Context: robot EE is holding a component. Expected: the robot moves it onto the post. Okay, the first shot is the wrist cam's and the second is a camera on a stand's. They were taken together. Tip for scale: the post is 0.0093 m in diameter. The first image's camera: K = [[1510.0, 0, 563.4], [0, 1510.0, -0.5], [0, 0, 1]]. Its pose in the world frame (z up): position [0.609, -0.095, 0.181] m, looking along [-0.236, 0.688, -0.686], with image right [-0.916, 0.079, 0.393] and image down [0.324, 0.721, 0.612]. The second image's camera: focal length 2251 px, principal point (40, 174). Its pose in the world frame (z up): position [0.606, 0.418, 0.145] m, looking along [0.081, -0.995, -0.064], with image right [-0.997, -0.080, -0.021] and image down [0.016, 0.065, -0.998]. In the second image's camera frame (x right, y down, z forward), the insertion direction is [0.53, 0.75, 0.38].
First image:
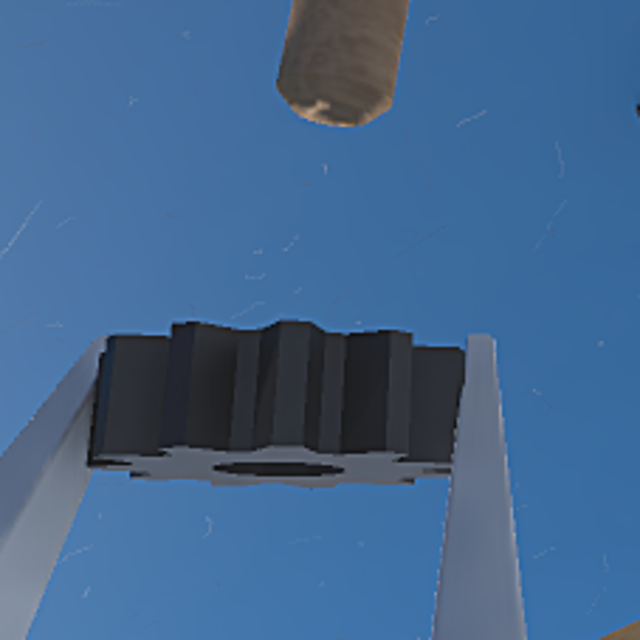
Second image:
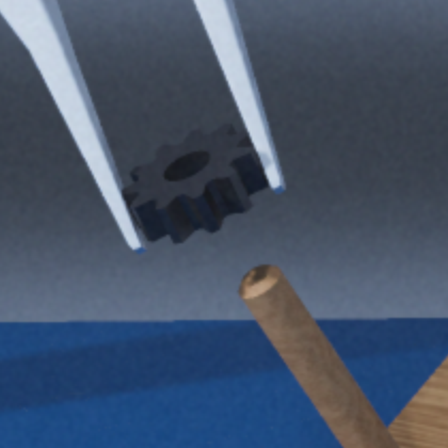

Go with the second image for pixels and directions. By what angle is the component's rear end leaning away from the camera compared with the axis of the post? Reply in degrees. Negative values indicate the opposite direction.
-1
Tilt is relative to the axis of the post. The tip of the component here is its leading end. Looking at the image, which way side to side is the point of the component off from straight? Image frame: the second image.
Left
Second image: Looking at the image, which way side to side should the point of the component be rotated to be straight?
Right
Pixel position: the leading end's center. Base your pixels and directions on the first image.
(287, 356)
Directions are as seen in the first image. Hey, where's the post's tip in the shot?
(331, 112)
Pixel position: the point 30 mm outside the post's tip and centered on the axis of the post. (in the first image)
(258, 511)
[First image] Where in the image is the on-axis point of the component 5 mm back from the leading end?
(282, 426)
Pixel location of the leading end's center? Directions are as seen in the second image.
(204, 200)
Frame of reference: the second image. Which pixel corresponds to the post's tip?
(255, 275)
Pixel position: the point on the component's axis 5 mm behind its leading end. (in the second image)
(193, 178)
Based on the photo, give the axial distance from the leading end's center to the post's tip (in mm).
19.1
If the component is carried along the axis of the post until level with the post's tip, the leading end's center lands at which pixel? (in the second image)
(255, 275)
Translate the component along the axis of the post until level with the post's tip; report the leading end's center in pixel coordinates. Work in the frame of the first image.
(331, 112)
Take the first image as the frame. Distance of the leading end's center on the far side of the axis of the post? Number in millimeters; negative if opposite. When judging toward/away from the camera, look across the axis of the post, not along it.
0.0
